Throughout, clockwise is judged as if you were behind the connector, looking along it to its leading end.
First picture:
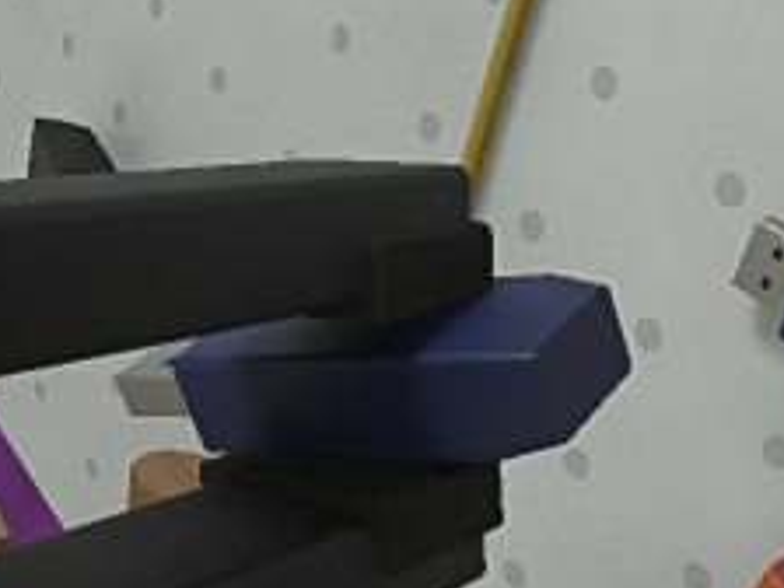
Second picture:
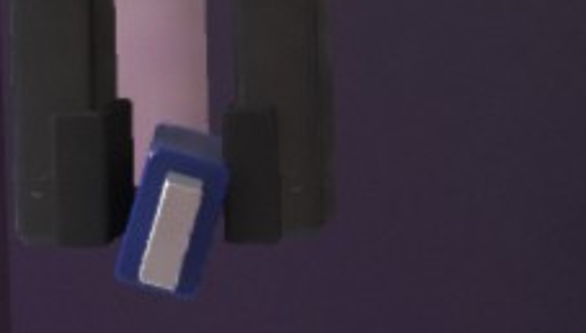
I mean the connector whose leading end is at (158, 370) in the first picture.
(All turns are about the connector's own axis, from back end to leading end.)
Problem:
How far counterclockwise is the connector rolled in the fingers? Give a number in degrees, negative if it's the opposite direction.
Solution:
18
